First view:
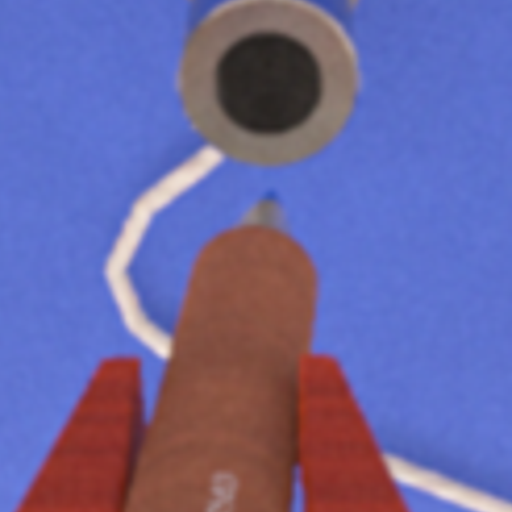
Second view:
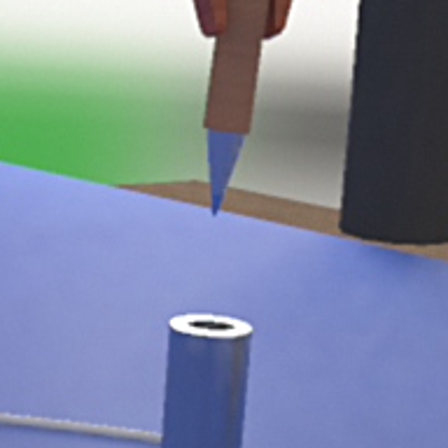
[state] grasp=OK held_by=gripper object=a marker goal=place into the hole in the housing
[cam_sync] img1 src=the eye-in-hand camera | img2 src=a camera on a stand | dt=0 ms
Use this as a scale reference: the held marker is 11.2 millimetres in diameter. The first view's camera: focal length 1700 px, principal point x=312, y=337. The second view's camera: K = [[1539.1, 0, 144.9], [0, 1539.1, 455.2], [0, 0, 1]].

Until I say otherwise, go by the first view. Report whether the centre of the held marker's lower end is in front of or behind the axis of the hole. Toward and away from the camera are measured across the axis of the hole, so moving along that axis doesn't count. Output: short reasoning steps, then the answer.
The first view: leading end at x=271, y=194, hole at x=268, y=84
The second view: leading end at x=214, y=215, hole at x=210, y=325
Let g be the gap along the axis, d the offset away from the first view's camera, and s the offset to the right in the first view
s ≈ 0.7 mm
In the first view it looks 10.5 mm out along the axis: 0.33 g + 0.94 d - 0.01 s = 10.5
In the second view it looks 26.1 mm out along the axis: 0.97 g + 0.21 d - 0.06 s = 26.1
Solving: g = 26.5 mm, d = 1.9 mm
Answer: Behind

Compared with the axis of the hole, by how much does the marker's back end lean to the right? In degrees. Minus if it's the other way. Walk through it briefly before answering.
Leading end at x=271, y=194
50 mm back along its center line: x=218, y=467
If it were straight, that would be at x=263, y=471
The difference has a component of 45.1 px to the left
At about 14.17 px/mm, that's 45.1 / 14.17 = 3.2 mm
Its back end leans asin(3.2 / 50) = 4° that way, so its leading end points to the right
Answer: -4
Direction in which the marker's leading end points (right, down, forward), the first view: [0.05, -0.46, 0.89]
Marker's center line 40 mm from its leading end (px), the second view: x=238, y=42
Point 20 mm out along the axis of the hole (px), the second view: x=217, y=243
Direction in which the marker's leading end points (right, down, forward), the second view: [-0.13, 0.95, 0.29]
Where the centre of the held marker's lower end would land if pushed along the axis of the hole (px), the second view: x=205, y=323
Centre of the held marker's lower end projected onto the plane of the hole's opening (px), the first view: x=274, y=101
